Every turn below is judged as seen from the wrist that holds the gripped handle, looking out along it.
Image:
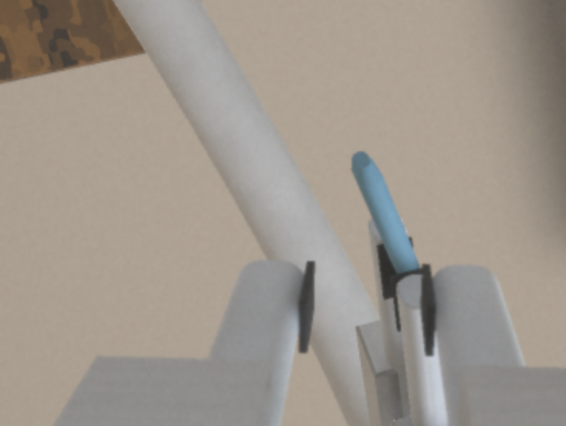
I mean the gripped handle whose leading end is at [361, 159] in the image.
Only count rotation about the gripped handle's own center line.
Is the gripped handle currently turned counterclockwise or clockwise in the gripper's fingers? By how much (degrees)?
3° clockwise
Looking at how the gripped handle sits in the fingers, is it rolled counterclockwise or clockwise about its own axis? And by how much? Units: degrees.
3° clockwise
